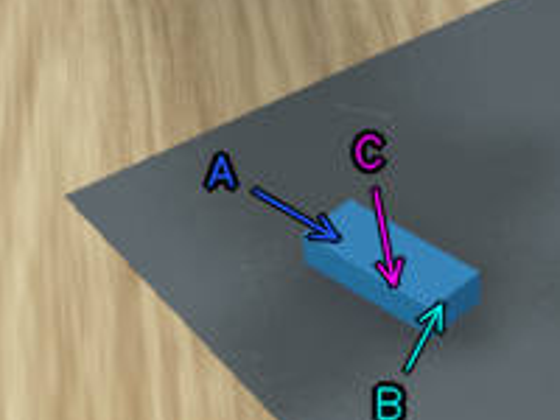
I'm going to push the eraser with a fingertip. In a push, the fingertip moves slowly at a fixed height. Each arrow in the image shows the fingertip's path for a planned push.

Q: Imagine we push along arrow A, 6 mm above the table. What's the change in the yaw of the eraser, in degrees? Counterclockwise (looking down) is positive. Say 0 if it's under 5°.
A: 0
